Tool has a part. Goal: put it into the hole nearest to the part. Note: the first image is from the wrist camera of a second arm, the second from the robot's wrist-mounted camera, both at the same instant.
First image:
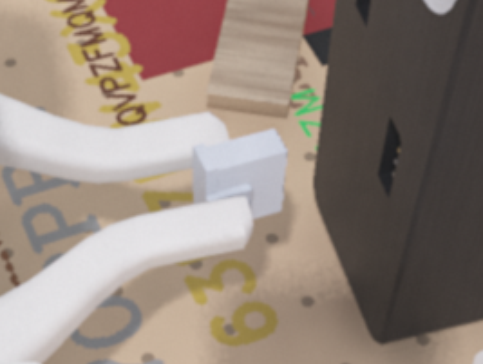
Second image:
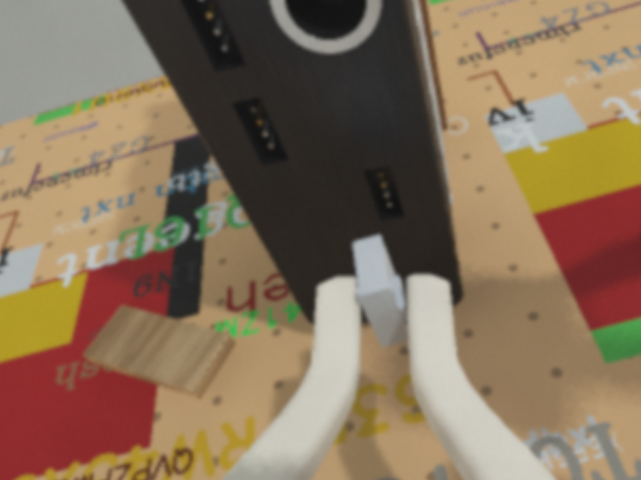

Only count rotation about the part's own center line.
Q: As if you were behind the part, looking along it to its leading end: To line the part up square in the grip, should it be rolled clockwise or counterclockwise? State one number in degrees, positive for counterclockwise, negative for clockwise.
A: -13
